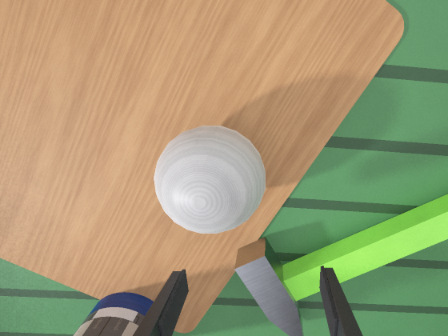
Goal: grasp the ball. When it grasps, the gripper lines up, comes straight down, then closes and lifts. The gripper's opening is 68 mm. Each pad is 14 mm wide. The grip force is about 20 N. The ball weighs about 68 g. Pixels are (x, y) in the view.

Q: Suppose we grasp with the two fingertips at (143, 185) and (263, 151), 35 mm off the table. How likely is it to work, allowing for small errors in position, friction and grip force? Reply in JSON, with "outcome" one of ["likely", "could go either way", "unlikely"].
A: {"outcome": "likely"}
